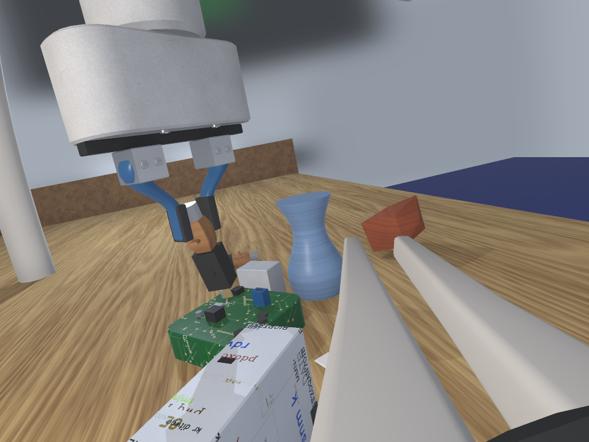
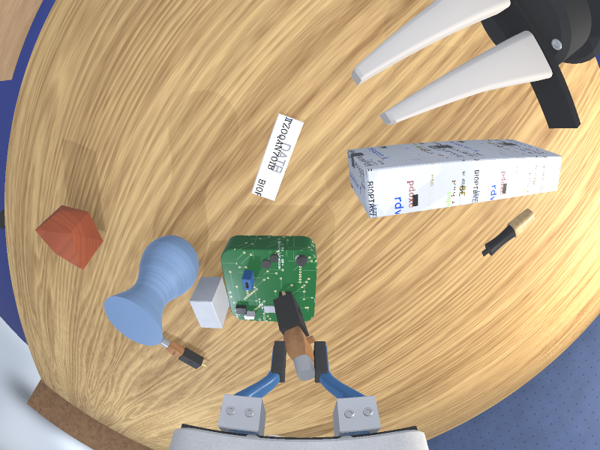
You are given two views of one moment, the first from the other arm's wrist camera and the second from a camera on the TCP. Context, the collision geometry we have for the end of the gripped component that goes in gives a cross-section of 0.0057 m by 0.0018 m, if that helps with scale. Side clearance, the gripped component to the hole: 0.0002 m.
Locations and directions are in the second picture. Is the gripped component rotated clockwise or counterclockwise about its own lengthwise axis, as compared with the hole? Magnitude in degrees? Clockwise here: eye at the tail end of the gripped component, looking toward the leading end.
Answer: Unclear from this view: probably between 14 deg counterclockwise and 54 deg counterclockwise. I'd look again from closer, or from another side.

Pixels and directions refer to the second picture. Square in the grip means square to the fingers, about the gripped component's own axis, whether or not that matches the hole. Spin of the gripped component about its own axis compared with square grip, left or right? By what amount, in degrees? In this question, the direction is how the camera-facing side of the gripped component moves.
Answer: Can't tell exactly from this view: probably between 27 deg left and 13 deg right. I'd look again from closer, or from another side.

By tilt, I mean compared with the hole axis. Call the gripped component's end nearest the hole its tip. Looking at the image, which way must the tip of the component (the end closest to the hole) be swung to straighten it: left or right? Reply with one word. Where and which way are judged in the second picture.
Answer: right

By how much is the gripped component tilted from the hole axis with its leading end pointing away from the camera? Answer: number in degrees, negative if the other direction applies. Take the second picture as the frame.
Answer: 3

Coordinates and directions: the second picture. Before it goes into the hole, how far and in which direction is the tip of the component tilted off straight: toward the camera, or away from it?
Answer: 3° away from the camera

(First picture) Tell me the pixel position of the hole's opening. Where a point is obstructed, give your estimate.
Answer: (259, 289)

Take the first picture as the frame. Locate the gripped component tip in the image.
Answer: (229, 296)

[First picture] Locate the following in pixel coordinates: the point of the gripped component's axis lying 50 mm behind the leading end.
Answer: (197, 229)

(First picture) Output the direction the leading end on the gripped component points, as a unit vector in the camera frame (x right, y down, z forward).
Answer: [0.31, 0.87, 0.37]

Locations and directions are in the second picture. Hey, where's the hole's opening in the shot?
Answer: (246, 285)

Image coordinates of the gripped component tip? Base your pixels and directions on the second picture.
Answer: (284, 293)

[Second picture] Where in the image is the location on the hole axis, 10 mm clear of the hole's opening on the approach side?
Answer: (244, 294)

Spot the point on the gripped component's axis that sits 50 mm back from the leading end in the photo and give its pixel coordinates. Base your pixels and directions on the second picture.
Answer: (300, 351)

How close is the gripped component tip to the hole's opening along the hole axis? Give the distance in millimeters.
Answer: 8 mm

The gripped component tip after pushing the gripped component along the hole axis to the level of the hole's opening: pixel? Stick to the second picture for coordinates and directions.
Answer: (284, 286)

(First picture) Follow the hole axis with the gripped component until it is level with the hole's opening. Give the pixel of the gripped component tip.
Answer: (231, 307)
